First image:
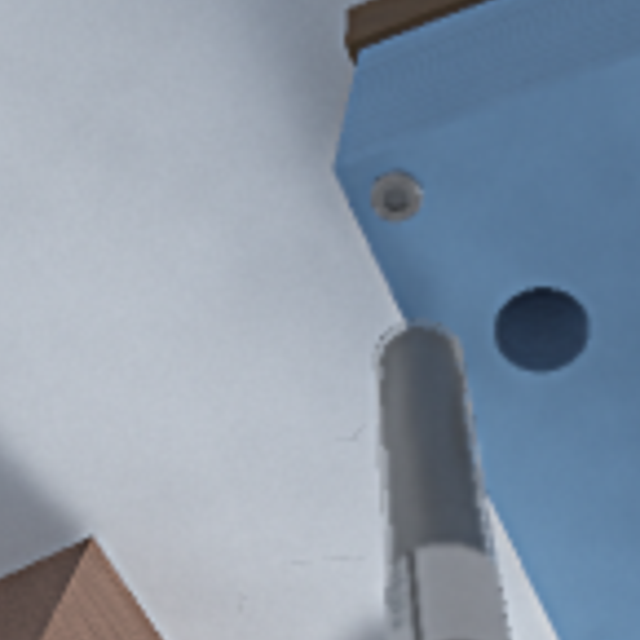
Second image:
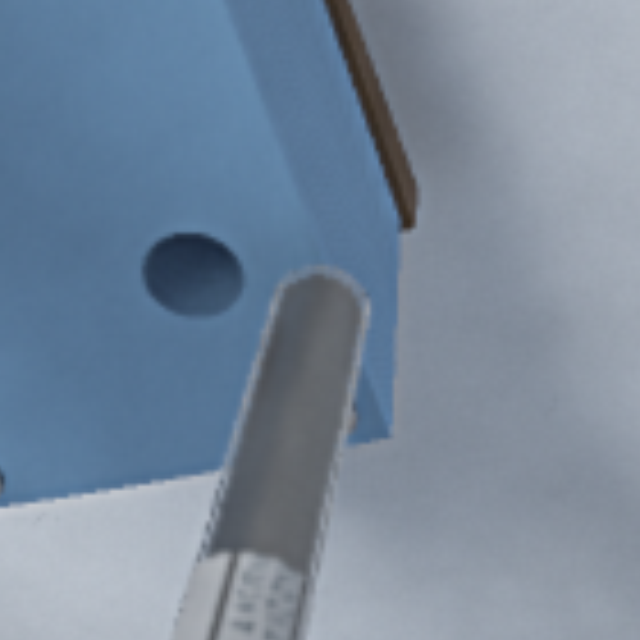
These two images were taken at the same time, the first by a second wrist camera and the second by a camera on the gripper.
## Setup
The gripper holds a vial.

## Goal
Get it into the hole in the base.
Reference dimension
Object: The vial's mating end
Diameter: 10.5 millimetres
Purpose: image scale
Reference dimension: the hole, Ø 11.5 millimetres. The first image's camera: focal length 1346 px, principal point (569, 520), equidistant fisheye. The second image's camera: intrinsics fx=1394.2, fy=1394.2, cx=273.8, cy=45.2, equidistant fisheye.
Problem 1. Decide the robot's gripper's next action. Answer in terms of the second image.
Tilt the vial's rear end 4° right, pivoting on its tip. Move the vial 14.4 mm left and 2.7 mm away from the camera. Then guide it straight in.
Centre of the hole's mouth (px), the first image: (541, 330)
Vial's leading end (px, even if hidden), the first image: (418, 354)
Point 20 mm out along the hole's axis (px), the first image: (553, 418)
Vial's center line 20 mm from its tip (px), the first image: (427, 446)
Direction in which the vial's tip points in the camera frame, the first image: [-0.14, -0.58, 0.80]
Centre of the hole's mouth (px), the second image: (193, 276)
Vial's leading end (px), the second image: (322, 301)
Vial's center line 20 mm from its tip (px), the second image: (294, 417)
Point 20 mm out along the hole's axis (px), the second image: (163, 387)
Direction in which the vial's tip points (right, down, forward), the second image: [0.16, -0.41, 0.90]
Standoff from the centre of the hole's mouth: 3.9 mm
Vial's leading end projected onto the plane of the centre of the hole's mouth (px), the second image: (325, 281)
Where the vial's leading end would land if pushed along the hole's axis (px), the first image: (418, 338)
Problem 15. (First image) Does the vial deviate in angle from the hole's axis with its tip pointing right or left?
Left
